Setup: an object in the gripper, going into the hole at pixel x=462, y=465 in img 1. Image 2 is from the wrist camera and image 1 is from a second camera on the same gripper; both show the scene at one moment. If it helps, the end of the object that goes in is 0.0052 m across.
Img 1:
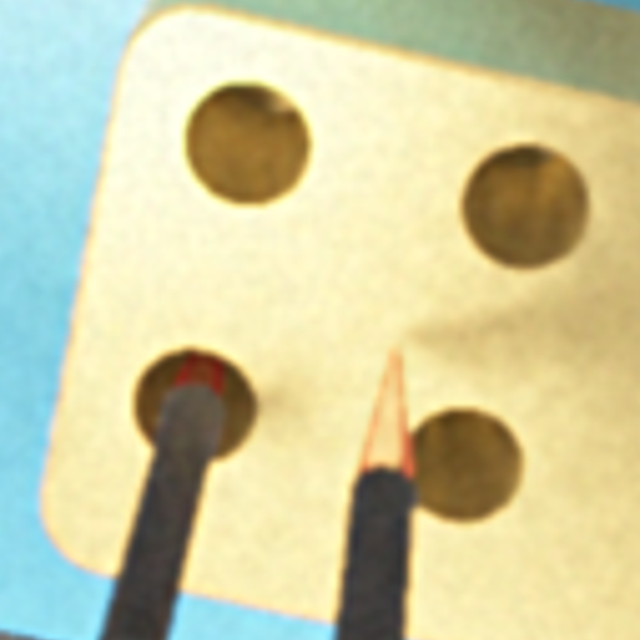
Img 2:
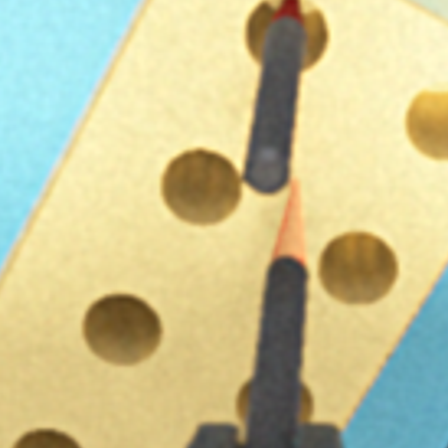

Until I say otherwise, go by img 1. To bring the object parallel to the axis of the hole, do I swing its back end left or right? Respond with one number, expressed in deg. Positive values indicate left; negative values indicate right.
0

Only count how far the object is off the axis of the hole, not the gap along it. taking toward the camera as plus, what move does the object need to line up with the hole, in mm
-12.3 mm

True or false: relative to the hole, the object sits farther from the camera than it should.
False

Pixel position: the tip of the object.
[395, 350]

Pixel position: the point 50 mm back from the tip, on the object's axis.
[375, 570]

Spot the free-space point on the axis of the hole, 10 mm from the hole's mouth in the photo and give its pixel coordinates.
[461, 506]

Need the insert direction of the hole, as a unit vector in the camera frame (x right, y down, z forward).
[0.00, -0.42, 0.91]

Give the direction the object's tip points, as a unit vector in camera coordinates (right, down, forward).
[0.00, -0.42, 0.91]

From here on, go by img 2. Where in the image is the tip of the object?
[297, 181]

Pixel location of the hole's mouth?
[201, 187]

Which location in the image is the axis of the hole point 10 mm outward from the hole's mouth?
[195, 212]

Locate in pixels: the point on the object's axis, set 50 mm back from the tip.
[282, 324]

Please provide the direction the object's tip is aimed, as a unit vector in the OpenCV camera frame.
[0.00, -0.42, 0.91]

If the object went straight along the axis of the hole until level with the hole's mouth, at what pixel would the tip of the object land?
[297, 172]

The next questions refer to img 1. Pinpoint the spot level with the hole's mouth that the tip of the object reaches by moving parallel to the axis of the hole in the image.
[396, 337]
